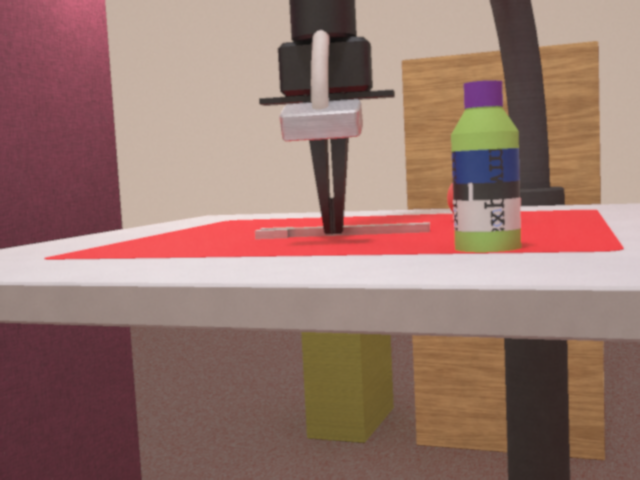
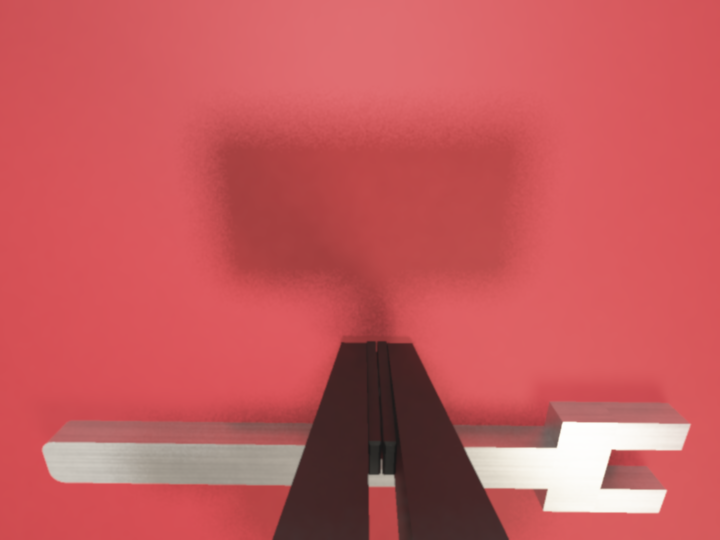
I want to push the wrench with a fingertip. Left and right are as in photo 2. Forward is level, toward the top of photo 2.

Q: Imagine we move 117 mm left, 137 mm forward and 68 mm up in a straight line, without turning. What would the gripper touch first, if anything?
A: The bottle
